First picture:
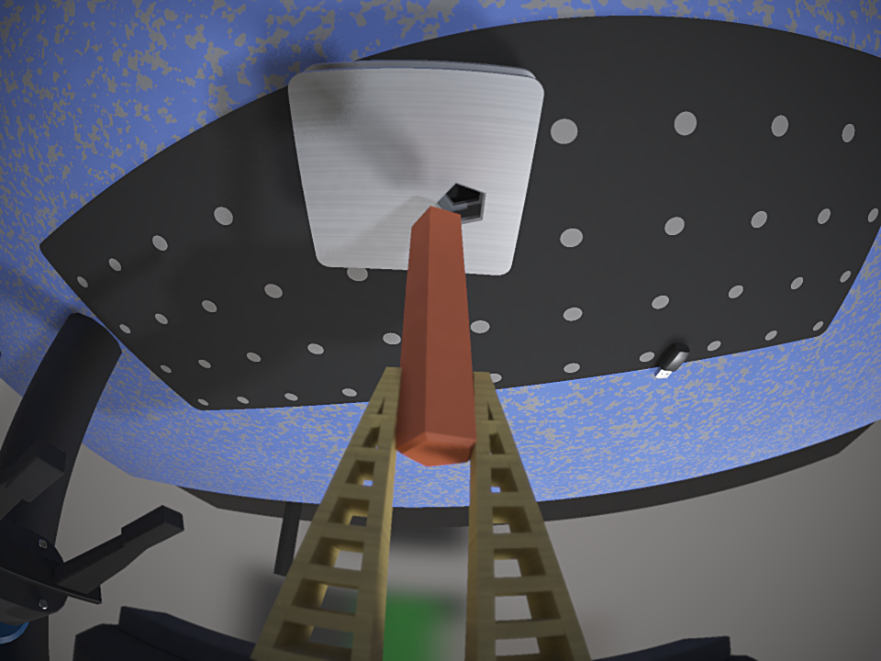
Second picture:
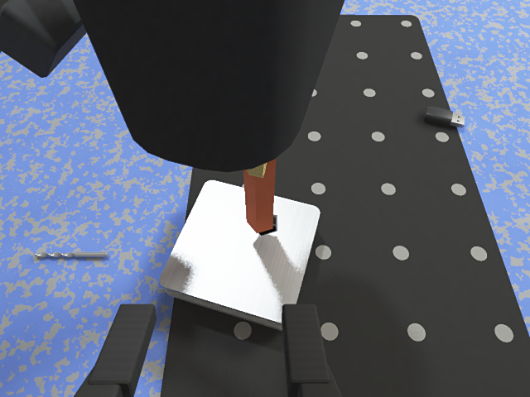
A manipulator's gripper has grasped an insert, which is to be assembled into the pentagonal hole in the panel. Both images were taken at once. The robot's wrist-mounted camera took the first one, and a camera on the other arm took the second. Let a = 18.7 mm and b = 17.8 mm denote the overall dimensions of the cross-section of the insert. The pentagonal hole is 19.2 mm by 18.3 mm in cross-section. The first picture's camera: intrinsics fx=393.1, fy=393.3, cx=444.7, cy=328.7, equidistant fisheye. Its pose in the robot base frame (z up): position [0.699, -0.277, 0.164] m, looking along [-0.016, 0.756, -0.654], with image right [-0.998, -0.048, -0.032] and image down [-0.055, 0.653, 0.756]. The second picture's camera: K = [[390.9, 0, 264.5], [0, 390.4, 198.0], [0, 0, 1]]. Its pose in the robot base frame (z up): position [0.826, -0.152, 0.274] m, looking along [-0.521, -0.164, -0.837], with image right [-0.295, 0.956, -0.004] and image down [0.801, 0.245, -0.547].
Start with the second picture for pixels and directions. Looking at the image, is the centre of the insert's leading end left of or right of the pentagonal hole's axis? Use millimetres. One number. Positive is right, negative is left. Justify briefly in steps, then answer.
Tip at [260, 222], pentagonal hole at [265, 223]
Gap along the axis ≈ 16.0 mm
Pushed straight in, it lands at [261, 233]
Its miss has a component of 4.1 px left
Scale that way ≈ 1.39 px/mm
Offset = 4.1 / 1.39 = 2.9 mm
Final answer: -2.9

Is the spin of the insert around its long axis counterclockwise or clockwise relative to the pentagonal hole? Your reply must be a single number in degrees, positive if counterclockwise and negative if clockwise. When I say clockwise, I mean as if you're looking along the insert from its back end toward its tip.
0

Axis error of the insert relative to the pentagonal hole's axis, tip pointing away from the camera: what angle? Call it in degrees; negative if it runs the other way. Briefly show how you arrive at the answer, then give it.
If it were straight, the insert would be seen about 30° from end-on
It's seen about 32° from end-on
Its back end leans 32 - 30 = 2° away from the camera, so its tip points toward the camera
Final answer: -2

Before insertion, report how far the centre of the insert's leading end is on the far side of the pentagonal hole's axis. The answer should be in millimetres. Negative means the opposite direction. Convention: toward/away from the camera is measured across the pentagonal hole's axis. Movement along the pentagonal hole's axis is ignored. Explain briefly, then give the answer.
The second picture: tip at [260, 222], pentagonal hole at [265, 223]
The first picture: tip at [438, 225], pentagonal hole at [461, 205]
Let g be the gap along the axis, d the offset away from the second picture's camera, and s the offset to the right in the second picture
s ≈ -3.0 mm
In the second picture it looks 0.6 mm out along the axis: 0.49 g + 0.87 d + 0.01 s = 0.6
In the first picture it looks 7.5 mm out along the axis: 0.52 g - 0.2 d + 0.83 s = 7.5
Solving: g = 16.0 mm, d = -8.3 mm
Final answer: -8.3
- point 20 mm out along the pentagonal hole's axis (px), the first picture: [461, 233]
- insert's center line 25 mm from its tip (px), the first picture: [438, 268]
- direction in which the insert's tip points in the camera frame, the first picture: [-0.01, -0.76, 0.65]
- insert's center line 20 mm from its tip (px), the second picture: [260, 205]
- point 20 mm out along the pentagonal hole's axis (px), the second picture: [264, 208]
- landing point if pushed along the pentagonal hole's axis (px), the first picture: [439, 203]

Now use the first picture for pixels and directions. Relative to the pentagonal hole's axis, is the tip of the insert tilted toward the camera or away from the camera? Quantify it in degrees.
0 degrees

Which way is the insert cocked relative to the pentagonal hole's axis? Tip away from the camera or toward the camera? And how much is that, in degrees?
0 degrees
